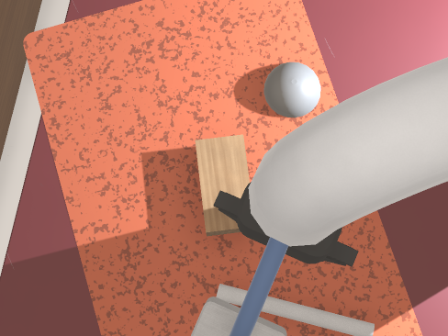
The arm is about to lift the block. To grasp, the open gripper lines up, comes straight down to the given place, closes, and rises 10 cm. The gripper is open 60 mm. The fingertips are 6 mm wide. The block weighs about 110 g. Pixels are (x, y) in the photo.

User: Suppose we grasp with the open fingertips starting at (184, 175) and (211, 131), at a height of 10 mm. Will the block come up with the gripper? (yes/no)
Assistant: no
